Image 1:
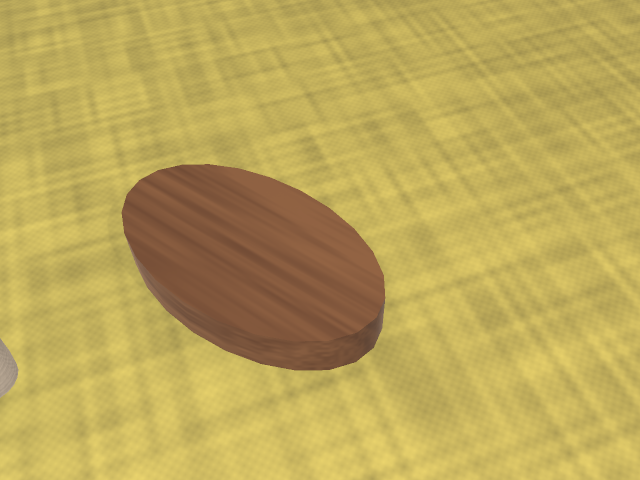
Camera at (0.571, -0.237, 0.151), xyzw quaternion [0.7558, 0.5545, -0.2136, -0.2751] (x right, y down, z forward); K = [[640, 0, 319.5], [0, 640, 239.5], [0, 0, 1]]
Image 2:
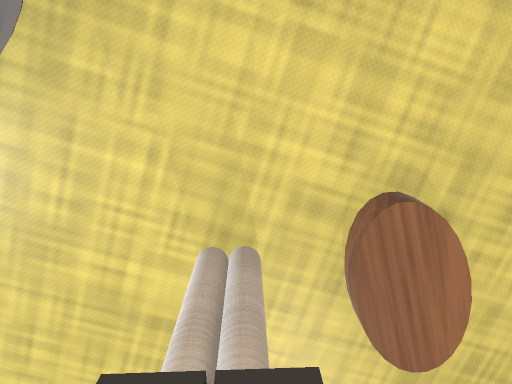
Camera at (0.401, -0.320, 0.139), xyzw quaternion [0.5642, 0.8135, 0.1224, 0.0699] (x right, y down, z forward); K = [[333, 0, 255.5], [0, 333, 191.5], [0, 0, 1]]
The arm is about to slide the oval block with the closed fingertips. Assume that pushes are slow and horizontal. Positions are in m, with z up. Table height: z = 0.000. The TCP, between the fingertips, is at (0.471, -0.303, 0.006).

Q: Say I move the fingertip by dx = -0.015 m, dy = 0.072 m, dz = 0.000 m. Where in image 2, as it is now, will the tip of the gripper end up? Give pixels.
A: (388, 285)

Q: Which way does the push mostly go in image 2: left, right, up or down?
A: right

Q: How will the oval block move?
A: It slides along with almost no turn.
